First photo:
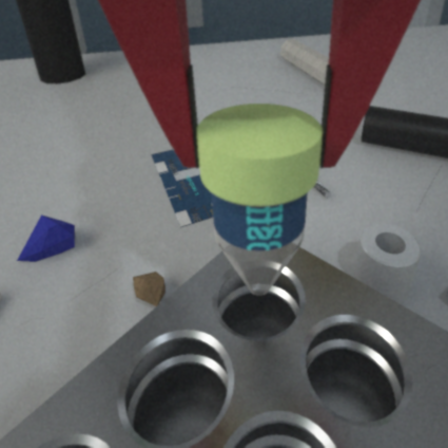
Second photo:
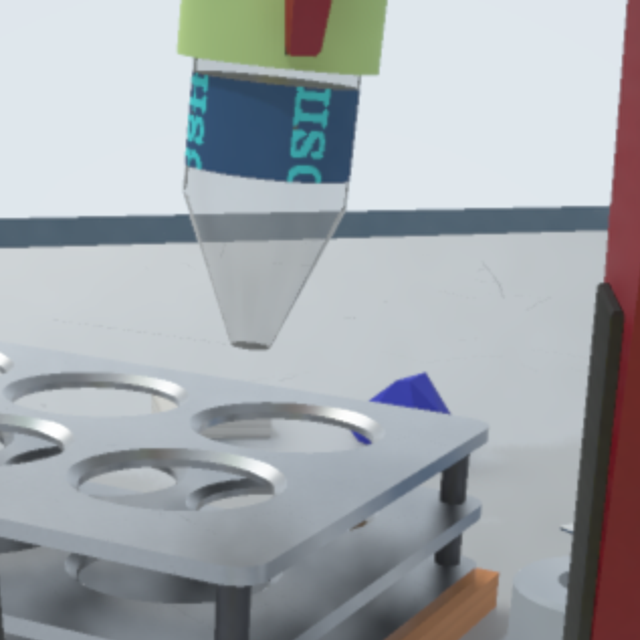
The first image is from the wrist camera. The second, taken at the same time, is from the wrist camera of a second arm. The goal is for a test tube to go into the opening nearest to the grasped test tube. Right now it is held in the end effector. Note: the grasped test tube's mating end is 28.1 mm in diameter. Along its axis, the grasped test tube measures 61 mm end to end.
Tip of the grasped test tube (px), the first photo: (259, 287)
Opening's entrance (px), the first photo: (258, 296)
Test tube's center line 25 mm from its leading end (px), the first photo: (259, 230)
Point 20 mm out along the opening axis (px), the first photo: (258, 259)
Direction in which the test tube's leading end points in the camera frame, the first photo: [0.00, 0.89, 0.46]
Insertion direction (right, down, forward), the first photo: [0.00, 0.87, 0.50]
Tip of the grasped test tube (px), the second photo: (250, 345)
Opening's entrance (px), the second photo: (286, 426)
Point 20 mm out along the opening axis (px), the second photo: (292, 314)
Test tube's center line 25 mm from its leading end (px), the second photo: (264, 200)
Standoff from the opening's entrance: 14.6 mm
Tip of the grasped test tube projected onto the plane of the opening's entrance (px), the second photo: (246, 426)
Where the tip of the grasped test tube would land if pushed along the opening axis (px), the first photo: (259, 314)

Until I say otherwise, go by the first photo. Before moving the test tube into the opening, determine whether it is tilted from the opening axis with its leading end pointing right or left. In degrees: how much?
0°

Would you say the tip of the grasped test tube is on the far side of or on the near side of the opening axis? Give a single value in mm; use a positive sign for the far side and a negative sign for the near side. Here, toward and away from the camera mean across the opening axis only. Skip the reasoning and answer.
-7.3

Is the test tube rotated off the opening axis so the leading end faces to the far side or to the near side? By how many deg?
3° to the near side

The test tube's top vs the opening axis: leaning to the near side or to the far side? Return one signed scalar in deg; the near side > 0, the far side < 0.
-3
